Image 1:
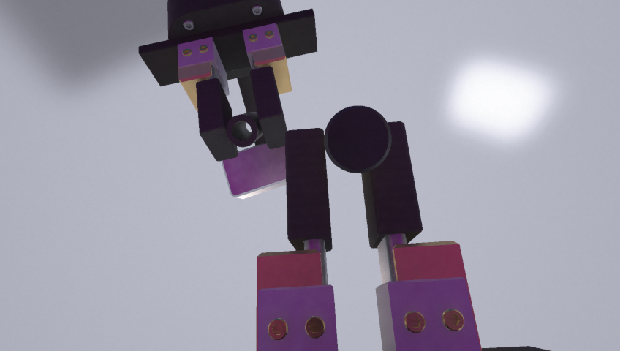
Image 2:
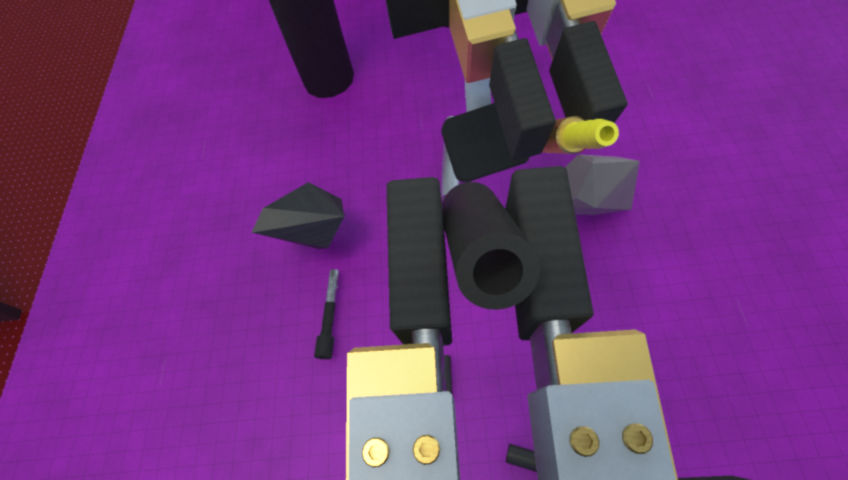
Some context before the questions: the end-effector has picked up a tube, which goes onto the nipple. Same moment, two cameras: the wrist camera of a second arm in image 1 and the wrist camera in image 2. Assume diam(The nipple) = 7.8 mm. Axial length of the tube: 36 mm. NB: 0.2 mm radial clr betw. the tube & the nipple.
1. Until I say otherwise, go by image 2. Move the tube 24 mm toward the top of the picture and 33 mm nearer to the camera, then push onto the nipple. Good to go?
No. That move goes the wrong way. Swing the tube's tail end 9° toward the top of the picture, pivoting on its leading end. Shift the tube 24 mm toward the top of the picture and 33 mm further from the camera. Then slide it straight on.
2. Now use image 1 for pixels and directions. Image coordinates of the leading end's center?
[241, 131]
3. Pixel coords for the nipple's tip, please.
[338, 144]
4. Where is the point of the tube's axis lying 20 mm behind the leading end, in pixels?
[249, 127]
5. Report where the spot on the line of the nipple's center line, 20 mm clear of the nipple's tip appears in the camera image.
[336, 144]
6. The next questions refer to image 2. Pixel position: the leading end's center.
[469, 210]
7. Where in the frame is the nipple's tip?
[606, 133]
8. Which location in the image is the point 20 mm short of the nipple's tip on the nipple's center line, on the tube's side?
[648, 131]
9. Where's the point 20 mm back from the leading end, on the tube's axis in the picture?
[482, 239]
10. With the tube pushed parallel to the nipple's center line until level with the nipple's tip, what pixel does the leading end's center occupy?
[463, 204]
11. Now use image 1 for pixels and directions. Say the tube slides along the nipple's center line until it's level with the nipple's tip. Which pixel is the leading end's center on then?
[235, 129]
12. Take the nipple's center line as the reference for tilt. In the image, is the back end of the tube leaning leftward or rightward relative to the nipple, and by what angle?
Leftward, 4°
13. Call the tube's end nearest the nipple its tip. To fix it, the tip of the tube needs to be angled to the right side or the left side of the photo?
It needs to be angled to the left side.
